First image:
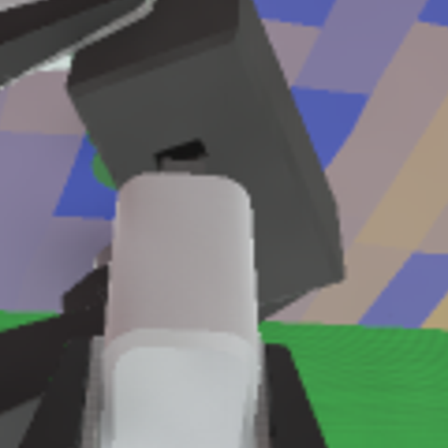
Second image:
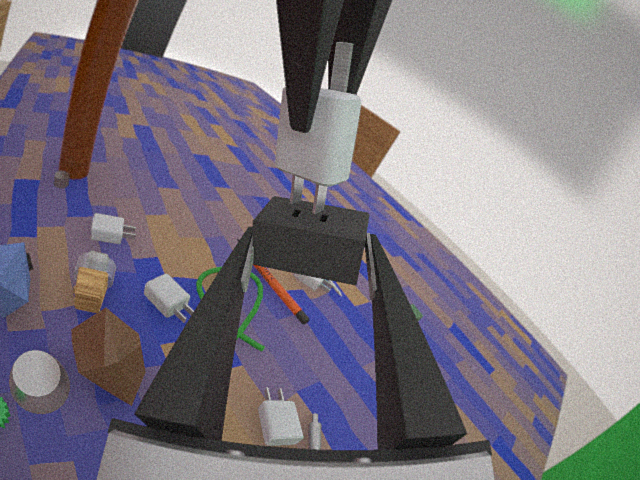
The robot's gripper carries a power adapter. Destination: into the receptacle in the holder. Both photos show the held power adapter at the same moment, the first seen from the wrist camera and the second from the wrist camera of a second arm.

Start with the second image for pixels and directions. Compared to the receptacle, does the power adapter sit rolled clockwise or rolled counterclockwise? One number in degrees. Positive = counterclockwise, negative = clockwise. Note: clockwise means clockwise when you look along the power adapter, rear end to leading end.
-26
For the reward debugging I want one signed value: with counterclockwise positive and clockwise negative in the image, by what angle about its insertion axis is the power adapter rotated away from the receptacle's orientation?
-26°
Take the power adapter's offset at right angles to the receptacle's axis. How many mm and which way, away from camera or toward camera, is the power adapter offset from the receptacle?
1 mm toward the camera.
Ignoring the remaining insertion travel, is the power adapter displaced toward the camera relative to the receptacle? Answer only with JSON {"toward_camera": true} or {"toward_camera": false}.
{"toward_camera": true}
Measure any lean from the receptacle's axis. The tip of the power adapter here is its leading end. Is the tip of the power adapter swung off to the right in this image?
No.
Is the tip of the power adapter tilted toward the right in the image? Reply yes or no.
no
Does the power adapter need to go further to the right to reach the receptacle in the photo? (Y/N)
Y
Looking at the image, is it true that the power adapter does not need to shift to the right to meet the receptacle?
No
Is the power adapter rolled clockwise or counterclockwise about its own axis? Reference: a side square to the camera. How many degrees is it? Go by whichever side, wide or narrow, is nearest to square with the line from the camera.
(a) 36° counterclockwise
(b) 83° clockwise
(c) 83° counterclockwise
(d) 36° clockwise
d
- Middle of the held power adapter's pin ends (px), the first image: [180, 198]
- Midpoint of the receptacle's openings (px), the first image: [195, 188]
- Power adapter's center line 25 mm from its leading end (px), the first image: [179, 301]
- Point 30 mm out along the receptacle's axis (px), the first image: [190, 307]
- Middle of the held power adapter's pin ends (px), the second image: [306, 207]
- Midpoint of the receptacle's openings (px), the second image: [309, 215]
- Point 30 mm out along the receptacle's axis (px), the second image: [316, 150]
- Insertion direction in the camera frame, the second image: [-0.10, 0.86, 0.50]
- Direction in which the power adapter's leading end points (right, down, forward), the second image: [-0.13, 0.86, 0.49]
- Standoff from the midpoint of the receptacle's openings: 4 mm
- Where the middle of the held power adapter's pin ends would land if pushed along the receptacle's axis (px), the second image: [305, 216]
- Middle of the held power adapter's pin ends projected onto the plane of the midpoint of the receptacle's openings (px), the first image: [181, 183]
